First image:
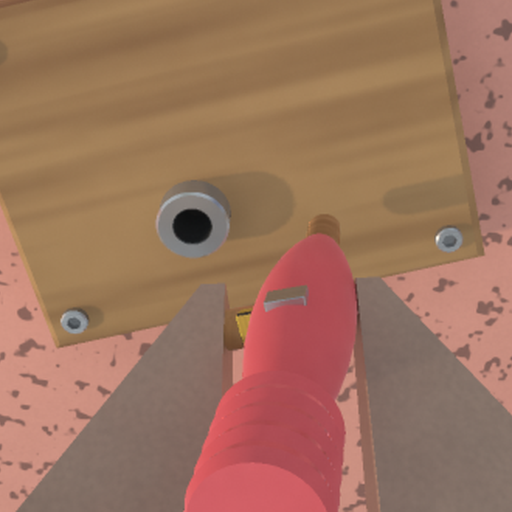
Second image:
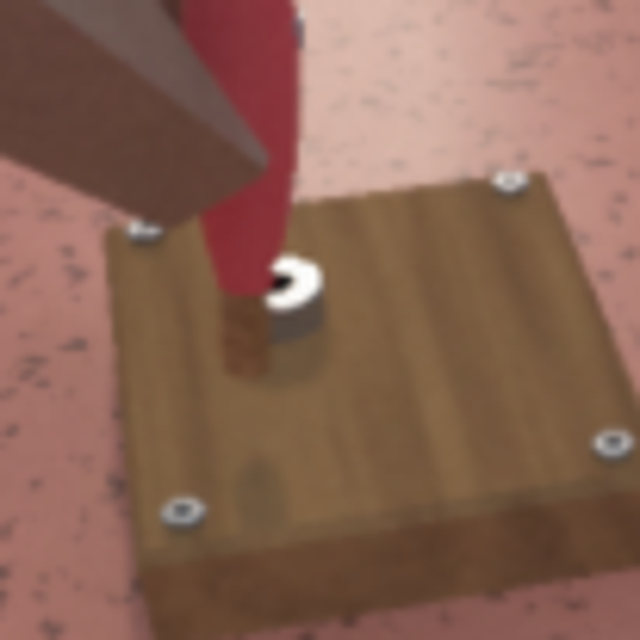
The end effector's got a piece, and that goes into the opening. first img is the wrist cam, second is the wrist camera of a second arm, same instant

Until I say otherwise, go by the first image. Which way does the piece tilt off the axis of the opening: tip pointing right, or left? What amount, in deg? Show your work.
Tip at (324, 229)
50 mm back along its center line: (284, 406)
If it were straight, that would be at (356, 464)
The difference has a component of 74.3 px left
At about 10.66 px/mm, that's 74.3 / 10.66 = 7.0 mm
Its tail end leans asin(7.0 / 50) = 8° that way, so its tip points right
Final answer: Right, 8°
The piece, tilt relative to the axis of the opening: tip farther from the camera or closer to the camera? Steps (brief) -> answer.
Tip at (324, 229)
50 mm back along its center line: (284, 406)
If it were straight, that would be at (356, 464)
The difference has a component of 50.1 px closer to the camera
At about 8.75 px/mm, that's 50.1 / 8.75 = 5.7 mm
Its tail end leans asin(5.7 / 50) = 7° that way, so its tip points farther from the camera
Final answer: Farther
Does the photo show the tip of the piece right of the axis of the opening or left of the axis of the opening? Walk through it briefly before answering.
Tip at (324, 229), opening at (192, 226)
Gap along the axis ≈ 0.8 mm
Pushed straight in, it lands at (324, 226)
Its miss has a component of 132.1 px right
Scale that way ≈ 6.6 px/mm
Offset = 132.1 / 6.6 = 20.0 mm
Final answer: Right
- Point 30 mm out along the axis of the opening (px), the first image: (169, 339)
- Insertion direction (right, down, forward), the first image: [-0.02, -0.34, 0.94]
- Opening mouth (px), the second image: (273, 283)
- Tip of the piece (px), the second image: (246, 369)
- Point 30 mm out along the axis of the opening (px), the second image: (231, 42)
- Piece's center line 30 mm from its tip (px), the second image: (242, 105)
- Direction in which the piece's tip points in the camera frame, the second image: [-0.11, 0.84, 0.53]
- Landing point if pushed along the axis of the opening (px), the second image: (247, 375)
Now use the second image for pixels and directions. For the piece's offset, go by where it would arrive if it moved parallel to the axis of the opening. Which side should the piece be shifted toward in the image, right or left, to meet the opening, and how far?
Right, 4.6 mm
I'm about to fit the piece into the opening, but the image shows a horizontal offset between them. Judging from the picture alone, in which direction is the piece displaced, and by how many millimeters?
Left, 4.6 mm.
